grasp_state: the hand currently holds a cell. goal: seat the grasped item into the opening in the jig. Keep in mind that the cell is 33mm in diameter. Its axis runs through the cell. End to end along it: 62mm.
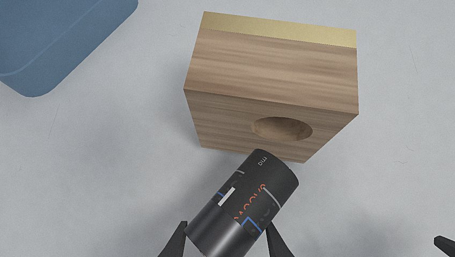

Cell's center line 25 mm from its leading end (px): (249, 199)
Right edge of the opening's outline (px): (312, 133)
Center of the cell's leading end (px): (275, 167)
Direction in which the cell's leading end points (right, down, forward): [0.66, -0.69, 0.30]
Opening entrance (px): (280, 130)
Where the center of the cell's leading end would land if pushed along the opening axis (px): (278, 141)

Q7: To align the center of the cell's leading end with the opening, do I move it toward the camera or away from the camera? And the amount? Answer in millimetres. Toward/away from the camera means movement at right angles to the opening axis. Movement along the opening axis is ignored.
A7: Toward, 19 mm
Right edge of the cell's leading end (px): (299, 184)
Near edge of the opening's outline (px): (282, 117)
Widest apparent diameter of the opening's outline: 62 px
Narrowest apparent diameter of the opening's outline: 24 px

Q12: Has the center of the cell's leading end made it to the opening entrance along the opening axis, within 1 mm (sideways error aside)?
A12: No

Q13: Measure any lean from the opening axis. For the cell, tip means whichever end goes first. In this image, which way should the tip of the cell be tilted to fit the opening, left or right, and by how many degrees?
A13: Left, 31 degrees
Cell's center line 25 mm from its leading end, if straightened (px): (271, 210)
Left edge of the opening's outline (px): (250, 127)
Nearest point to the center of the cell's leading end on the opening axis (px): (278, 158)

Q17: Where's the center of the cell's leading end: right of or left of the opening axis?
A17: Left

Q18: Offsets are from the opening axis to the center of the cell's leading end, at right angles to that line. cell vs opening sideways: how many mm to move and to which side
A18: 1 mm, right

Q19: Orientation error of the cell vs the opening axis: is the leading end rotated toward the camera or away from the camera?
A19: Away

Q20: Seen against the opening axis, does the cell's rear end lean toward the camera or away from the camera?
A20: Toward
